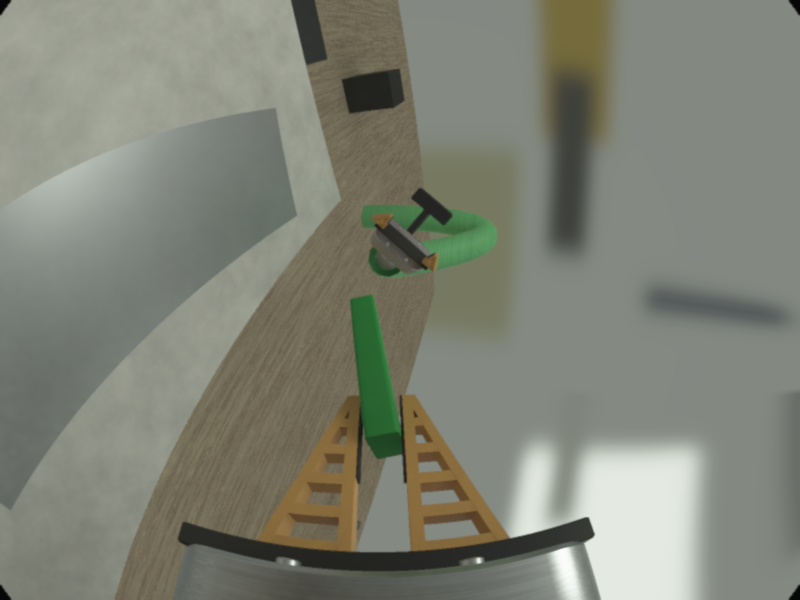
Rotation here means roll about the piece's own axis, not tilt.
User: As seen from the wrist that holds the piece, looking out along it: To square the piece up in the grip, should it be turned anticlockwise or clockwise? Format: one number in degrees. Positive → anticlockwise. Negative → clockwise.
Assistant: -7
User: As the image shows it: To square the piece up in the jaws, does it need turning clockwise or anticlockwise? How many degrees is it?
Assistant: clockwise, 7 degrees
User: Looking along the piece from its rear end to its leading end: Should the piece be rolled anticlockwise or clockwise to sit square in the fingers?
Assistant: clockwise
